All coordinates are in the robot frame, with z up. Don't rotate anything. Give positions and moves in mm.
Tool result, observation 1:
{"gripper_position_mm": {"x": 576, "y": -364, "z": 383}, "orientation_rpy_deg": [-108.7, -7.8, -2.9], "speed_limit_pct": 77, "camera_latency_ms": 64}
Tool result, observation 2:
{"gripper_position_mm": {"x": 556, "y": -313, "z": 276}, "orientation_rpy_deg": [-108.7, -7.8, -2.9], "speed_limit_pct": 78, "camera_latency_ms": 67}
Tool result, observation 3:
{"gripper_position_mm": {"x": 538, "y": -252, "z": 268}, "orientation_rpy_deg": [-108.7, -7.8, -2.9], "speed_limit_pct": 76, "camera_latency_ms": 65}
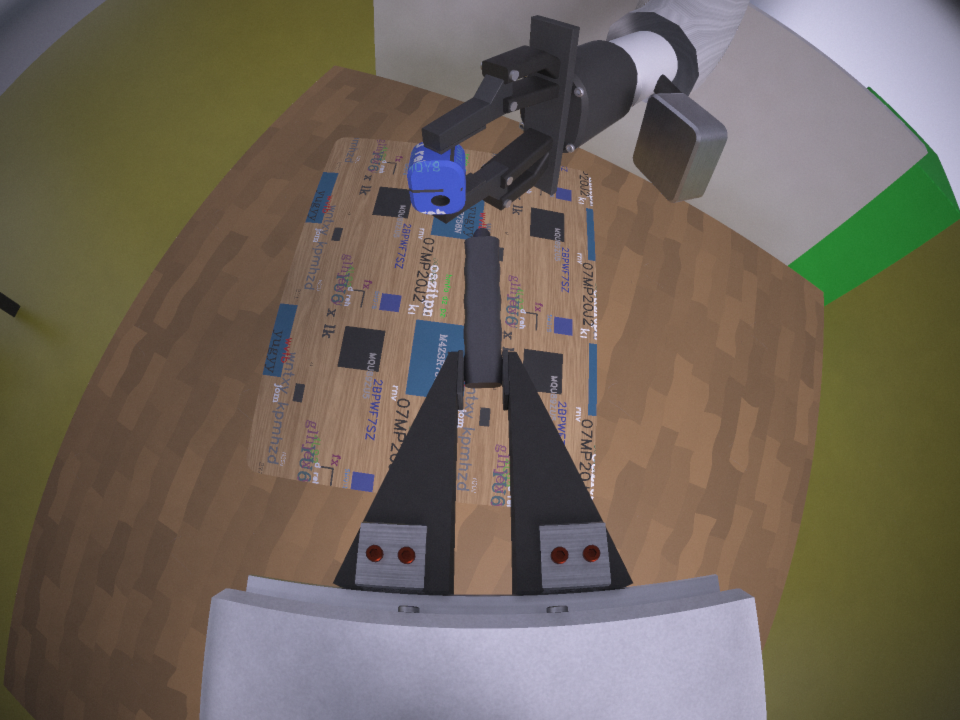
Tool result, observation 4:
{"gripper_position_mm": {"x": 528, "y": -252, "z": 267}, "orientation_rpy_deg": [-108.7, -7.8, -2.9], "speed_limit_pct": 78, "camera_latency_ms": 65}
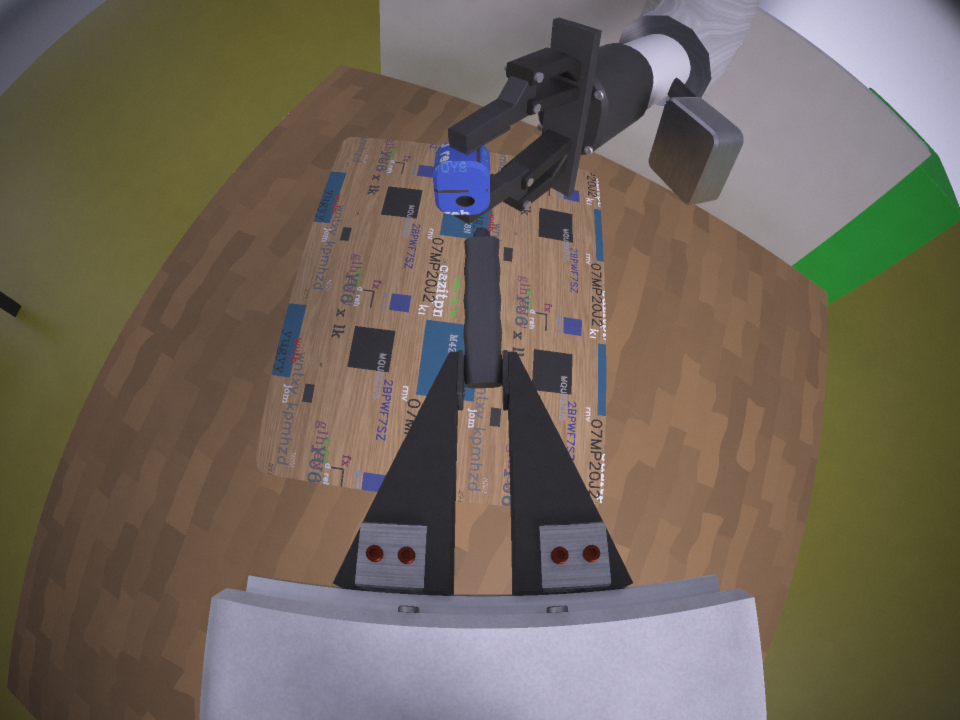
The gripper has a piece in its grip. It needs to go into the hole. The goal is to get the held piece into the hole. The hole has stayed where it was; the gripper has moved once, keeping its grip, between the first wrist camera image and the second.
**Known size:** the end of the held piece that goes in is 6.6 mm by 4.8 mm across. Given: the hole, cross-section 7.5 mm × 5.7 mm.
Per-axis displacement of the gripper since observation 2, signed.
{"x": -28, "y": 61, "z": -9}

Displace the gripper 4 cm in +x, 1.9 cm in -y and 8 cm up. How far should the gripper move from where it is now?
{"x": 40, "y": -19, "z": 80}
